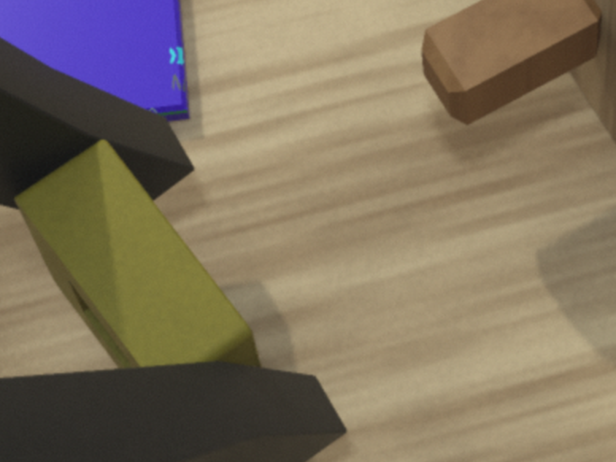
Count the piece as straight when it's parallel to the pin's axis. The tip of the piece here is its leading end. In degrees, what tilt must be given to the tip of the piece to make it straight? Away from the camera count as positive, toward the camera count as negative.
-3°
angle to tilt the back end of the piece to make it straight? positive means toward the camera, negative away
-3°
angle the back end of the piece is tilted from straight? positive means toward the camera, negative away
+3°
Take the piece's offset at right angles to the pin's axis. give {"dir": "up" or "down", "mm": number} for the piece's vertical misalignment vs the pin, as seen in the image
{"dir": "down", "mm": 6.8}
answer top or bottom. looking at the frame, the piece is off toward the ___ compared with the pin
bottom
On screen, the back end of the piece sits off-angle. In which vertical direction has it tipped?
Down
